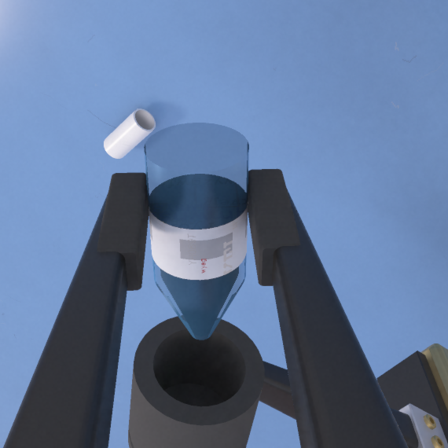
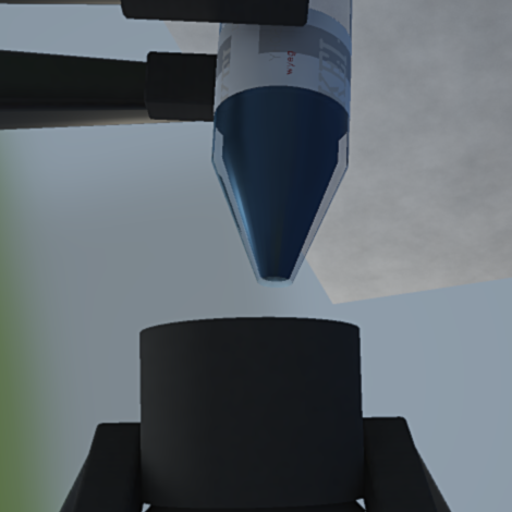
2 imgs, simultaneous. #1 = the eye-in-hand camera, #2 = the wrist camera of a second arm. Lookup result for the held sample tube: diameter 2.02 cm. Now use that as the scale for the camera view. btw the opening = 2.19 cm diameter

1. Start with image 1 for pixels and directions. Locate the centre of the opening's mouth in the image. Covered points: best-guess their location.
(199, 364)

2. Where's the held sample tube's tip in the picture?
(201, 331)

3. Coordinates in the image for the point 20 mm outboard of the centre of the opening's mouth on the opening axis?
(209, 306)

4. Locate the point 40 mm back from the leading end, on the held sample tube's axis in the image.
(197, 187)

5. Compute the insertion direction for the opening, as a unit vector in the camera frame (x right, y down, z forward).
[-0.13, 0.82, 0.55]

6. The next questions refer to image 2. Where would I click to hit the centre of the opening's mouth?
(249, 332)

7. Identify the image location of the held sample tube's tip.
(274, 282)

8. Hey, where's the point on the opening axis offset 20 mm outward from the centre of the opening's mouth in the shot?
(247, 193)

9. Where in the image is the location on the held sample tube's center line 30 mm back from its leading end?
(282, 90)

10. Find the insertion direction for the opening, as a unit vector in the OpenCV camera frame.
[0.02, 1.00, -0.07]

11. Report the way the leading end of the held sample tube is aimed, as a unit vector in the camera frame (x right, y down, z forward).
[-0.04, 0.98, -0.20]

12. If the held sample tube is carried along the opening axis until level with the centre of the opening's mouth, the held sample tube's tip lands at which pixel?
(276, 332)

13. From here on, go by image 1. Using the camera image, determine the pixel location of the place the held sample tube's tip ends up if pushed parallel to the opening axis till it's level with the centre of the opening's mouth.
(198, 351)

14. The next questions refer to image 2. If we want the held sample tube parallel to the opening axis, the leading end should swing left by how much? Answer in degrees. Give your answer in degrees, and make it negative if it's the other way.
-4

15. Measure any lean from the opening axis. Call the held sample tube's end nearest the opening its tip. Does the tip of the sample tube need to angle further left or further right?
Further right

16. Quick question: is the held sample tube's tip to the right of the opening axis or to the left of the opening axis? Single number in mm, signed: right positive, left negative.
4

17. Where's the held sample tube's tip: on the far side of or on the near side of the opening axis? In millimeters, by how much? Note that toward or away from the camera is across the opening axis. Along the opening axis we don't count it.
0 mm

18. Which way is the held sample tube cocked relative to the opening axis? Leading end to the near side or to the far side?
Near side

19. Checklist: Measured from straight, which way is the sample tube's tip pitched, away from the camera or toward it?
The tip is pitched 8° toward the camera.

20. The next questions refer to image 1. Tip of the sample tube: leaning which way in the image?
Right
